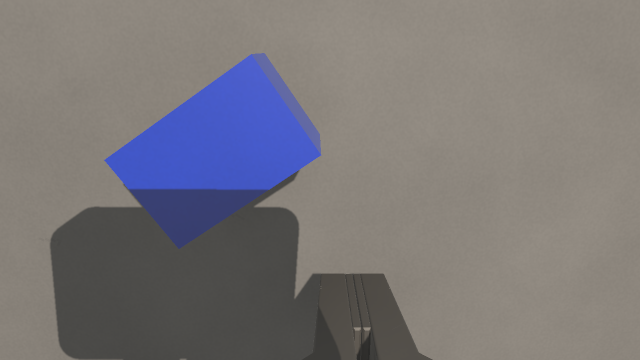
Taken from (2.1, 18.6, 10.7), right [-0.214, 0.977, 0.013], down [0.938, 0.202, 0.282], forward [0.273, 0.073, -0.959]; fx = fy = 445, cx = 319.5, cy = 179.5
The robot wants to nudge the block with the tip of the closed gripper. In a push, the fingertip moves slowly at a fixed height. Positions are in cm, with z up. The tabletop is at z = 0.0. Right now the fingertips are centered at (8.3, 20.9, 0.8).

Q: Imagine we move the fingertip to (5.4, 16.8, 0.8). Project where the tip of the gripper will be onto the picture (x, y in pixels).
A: (207, 174)

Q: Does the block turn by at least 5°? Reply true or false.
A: true

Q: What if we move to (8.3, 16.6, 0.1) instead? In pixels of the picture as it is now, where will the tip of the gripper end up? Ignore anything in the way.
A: (190, 269)

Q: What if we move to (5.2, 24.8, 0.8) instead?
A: (536, 234)
